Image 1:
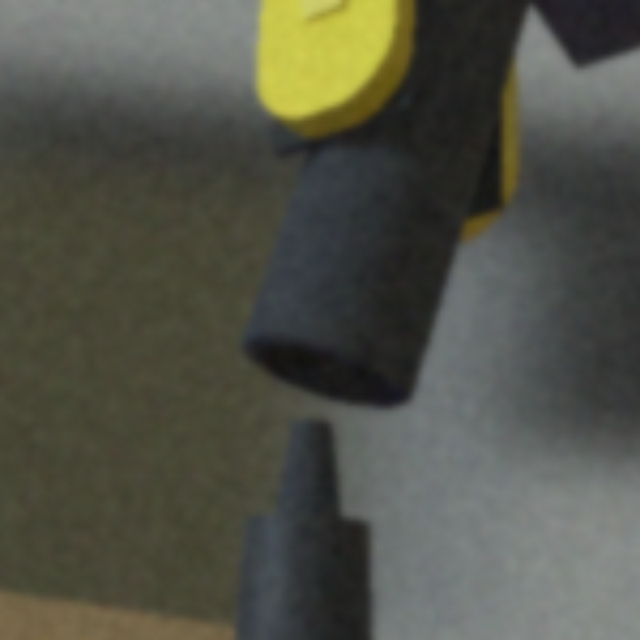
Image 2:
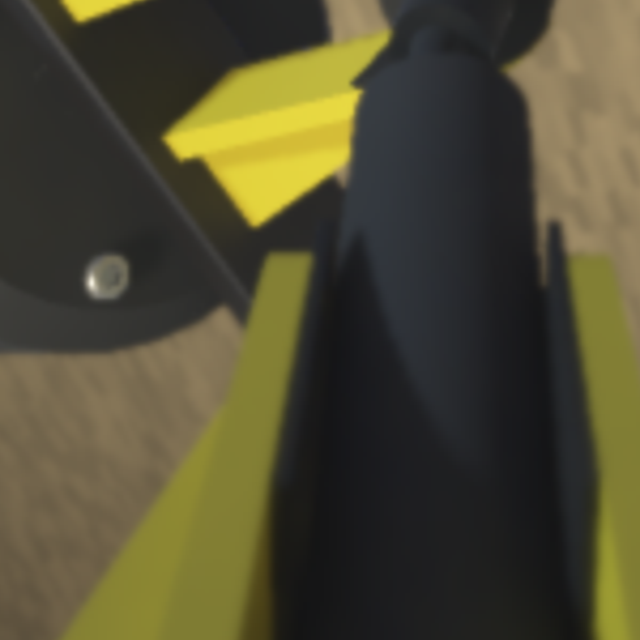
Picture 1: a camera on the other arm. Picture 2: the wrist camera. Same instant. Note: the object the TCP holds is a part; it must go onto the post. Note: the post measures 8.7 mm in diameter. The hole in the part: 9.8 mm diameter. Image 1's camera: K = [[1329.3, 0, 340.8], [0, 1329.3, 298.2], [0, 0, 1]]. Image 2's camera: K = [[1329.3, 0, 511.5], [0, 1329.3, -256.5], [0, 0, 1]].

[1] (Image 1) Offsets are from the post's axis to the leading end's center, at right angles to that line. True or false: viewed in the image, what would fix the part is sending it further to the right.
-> False

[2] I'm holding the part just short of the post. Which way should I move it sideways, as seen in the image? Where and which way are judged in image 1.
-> Left.

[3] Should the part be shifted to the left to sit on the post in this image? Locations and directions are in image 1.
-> Yes

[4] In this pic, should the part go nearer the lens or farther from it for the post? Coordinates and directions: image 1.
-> Nearer

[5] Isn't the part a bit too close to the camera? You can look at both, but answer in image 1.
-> No

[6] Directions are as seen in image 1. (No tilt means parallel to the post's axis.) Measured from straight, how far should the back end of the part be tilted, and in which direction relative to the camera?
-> 3.1°, toward the camera

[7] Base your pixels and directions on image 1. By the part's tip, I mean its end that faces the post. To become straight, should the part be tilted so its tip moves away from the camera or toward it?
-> It should be tilted so its tip moves away from the camera.

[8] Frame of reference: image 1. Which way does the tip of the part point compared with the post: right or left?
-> Left
